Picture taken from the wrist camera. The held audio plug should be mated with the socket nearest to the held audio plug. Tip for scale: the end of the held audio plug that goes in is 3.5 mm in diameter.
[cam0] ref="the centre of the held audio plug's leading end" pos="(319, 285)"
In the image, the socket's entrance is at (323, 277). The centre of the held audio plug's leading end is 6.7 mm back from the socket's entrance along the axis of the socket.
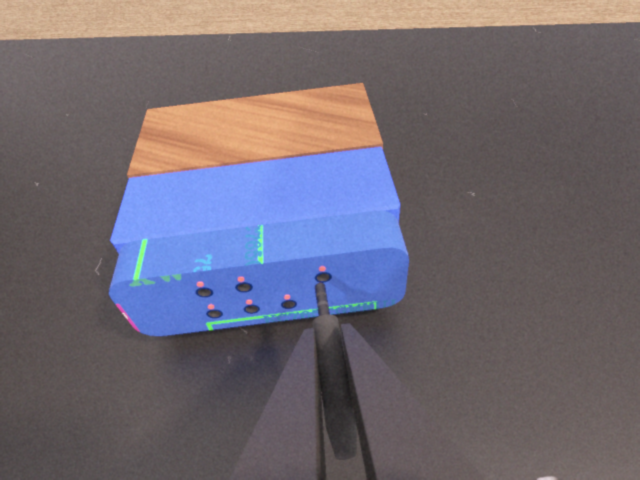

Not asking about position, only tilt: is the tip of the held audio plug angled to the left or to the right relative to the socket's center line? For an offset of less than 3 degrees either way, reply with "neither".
neither

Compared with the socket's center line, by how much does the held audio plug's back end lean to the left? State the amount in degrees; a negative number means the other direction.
-1

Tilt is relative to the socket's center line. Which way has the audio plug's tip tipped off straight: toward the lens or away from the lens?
Away from the lens, by 3°.

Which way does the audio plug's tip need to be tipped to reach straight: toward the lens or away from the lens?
Toward the lens, by 3°.

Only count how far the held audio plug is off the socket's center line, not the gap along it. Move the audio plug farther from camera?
Yes

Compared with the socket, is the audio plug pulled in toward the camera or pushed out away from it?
Pulled in
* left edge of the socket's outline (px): (317, 278)
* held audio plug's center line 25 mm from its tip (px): (330, 355)
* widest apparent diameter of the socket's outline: 13 px
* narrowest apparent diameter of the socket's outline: 8 px
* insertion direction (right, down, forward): [-0.10, -0.74, 0.67]
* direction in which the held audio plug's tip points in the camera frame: [-0.12, -0.70, 0.70]
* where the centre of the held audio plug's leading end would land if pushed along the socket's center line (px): (317, 268)
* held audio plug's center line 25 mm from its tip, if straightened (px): (328, 357)
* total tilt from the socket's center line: 3 degrees
